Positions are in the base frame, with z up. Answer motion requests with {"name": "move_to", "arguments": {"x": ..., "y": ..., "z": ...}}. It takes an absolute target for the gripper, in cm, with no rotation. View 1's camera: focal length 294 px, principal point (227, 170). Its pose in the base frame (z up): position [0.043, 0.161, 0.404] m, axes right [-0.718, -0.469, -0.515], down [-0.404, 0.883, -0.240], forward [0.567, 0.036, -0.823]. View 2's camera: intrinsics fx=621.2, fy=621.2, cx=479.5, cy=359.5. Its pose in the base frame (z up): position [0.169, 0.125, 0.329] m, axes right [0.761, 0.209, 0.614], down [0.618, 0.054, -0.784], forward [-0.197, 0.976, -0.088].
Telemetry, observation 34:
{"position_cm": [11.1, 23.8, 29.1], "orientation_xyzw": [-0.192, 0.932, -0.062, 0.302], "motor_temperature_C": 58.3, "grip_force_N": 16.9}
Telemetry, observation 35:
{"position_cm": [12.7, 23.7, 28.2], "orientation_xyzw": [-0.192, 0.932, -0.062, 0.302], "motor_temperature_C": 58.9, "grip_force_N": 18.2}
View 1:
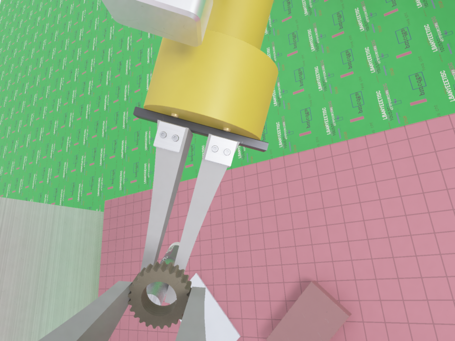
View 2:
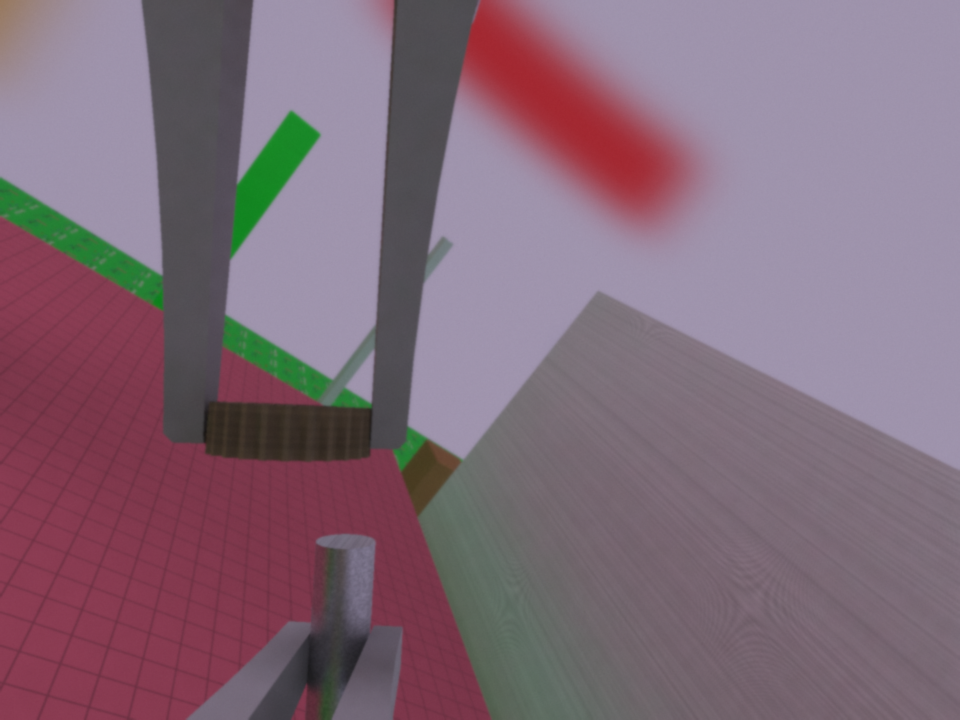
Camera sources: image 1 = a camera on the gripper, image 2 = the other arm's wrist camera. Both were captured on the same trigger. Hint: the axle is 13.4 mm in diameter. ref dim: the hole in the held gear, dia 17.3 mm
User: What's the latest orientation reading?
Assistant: [-0.192, 0.932, -0.062, 0.302]

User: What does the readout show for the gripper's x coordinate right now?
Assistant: 12.7 cm
